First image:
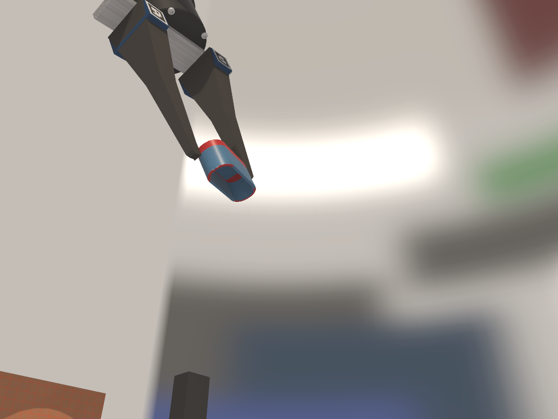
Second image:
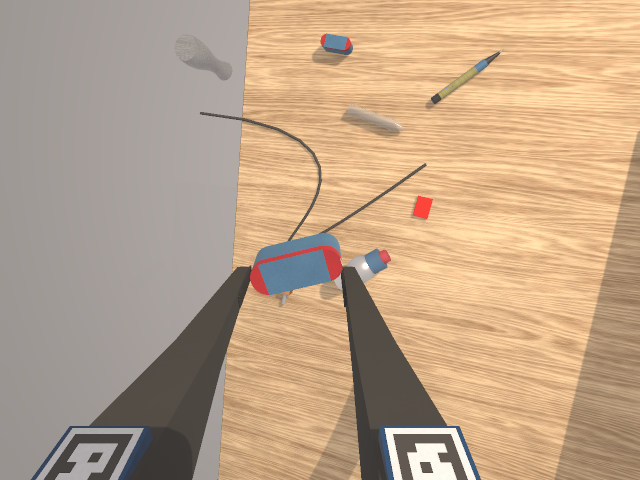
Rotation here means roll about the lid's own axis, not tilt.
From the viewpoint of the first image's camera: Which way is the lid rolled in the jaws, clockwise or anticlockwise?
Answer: Clockwise
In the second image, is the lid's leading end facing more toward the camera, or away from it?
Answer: Away
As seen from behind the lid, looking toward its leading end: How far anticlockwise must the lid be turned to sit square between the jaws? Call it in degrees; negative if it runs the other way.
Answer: -15
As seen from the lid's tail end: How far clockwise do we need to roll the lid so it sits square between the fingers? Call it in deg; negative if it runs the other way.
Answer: 15
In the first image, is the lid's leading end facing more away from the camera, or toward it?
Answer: Toward
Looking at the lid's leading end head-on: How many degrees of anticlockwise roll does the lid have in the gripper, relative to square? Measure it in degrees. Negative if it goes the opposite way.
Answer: -15
